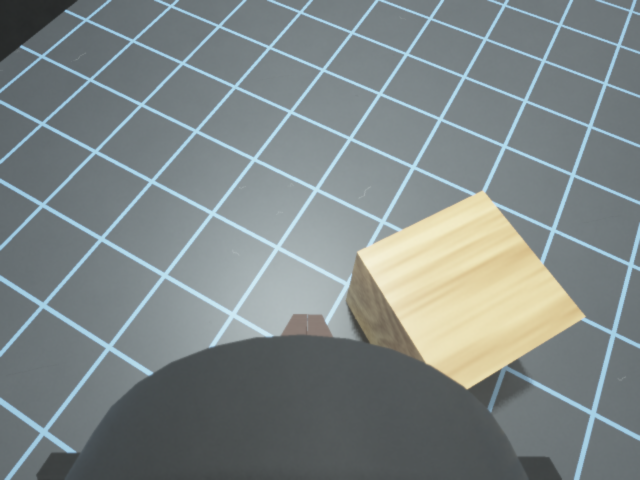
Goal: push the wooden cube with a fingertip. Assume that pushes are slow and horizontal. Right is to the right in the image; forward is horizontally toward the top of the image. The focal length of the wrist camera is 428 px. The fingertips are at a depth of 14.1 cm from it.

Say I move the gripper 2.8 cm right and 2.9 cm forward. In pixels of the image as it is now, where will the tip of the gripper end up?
(386, 253)

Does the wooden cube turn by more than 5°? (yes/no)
yes

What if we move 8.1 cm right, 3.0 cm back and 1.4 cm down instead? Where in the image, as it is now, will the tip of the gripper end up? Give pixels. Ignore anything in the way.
(550, 433)
